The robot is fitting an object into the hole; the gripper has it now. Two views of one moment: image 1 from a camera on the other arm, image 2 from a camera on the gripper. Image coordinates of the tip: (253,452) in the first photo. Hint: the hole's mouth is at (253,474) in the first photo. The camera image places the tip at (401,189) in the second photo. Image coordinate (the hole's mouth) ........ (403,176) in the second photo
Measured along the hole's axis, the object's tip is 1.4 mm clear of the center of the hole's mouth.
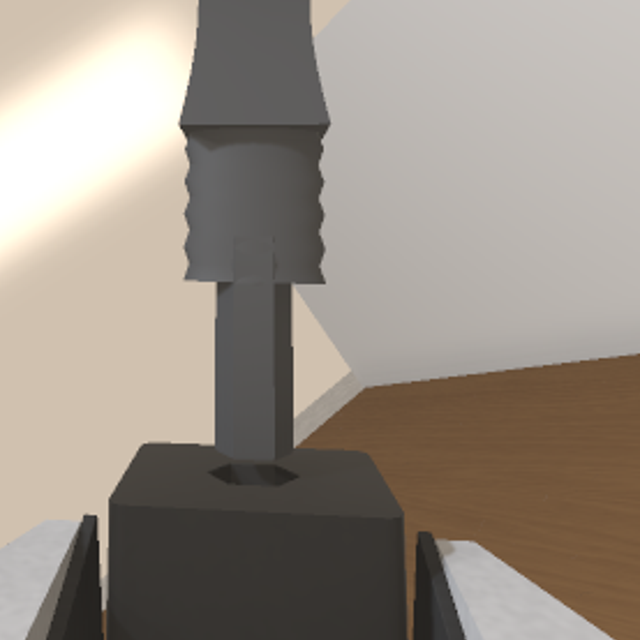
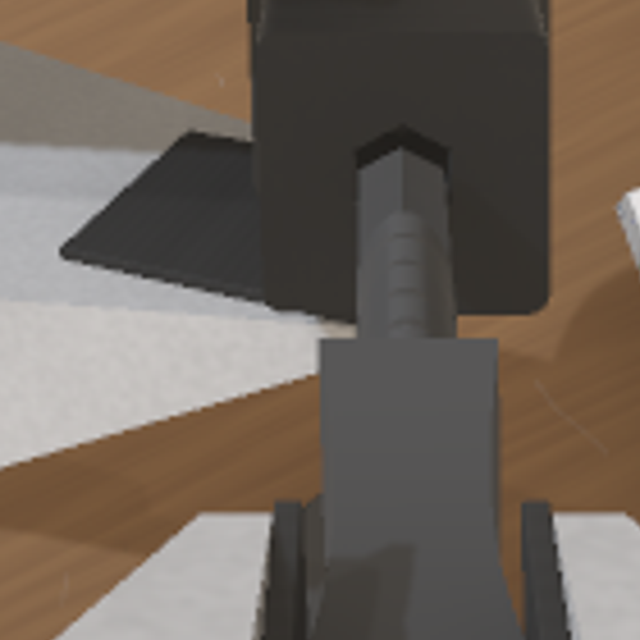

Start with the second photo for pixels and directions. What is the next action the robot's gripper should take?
It's lined up and straight, so push it straight in.
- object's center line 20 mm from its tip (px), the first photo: (253,151)
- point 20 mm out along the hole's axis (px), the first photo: (251,171)
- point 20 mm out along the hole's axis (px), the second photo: (411,403)
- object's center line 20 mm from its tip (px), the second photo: (409,426)
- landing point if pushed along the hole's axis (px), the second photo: (401,177)
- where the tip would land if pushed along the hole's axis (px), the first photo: (254,474)
